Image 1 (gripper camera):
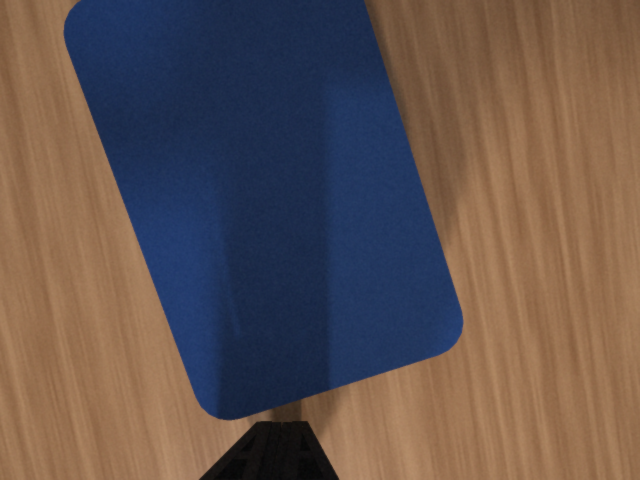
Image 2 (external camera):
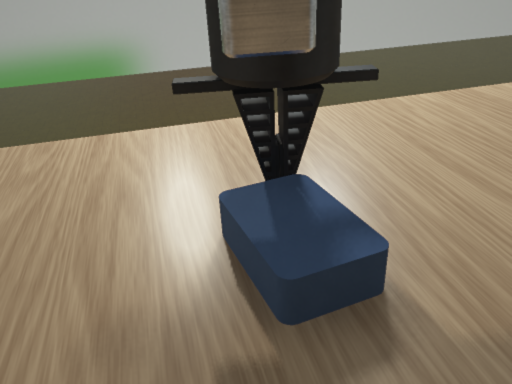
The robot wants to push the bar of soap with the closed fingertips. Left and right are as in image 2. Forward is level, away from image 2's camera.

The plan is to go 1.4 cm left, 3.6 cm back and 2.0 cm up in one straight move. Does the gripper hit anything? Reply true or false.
true
